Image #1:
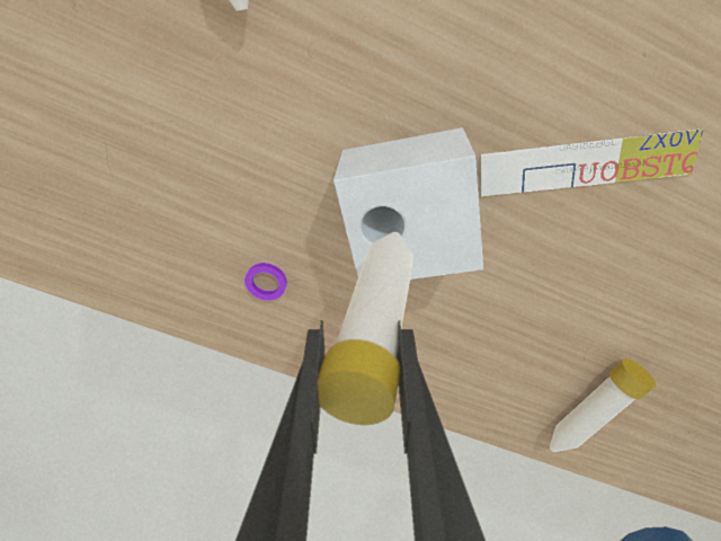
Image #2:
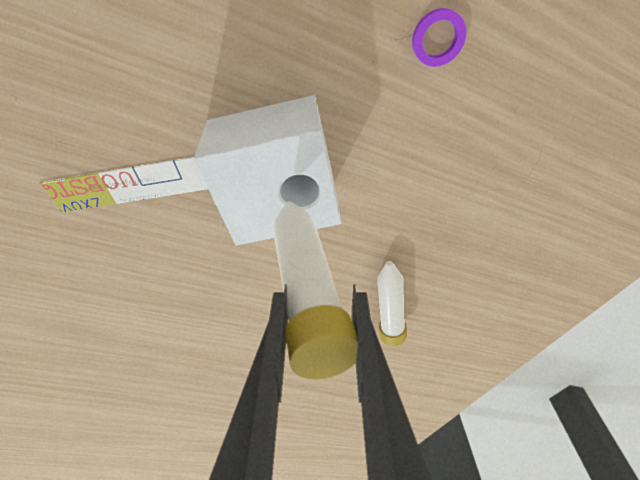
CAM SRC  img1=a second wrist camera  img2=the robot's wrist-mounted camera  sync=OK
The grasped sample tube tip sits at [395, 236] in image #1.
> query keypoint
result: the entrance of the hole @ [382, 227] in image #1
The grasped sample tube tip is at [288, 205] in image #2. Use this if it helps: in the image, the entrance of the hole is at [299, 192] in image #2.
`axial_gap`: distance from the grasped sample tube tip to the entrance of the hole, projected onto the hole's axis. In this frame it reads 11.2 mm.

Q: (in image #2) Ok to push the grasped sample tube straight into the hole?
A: Not yet. Tilt the grasped sample tube's back end 7.2° left and 2.8° away from the camera, pivoting on its tip. Shift the grasped sample tube 6.4 mm right and 1.0 mm toward the camera. Then guide it straight in.

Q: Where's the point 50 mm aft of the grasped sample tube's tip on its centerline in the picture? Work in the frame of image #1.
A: [379, 300]

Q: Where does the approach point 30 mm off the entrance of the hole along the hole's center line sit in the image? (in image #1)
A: [381, 257]

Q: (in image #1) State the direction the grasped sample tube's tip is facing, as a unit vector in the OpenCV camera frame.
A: [0.19, -0.57, 0.80]

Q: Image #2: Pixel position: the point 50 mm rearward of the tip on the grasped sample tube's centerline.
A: [303, 265]

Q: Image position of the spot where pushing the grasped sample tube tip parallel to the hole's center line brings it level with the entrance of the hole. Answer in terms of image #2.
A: [288, 194]

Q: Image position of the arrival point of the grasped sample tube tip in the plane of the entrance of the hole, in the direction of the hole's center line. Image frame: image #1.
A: [395, 226]
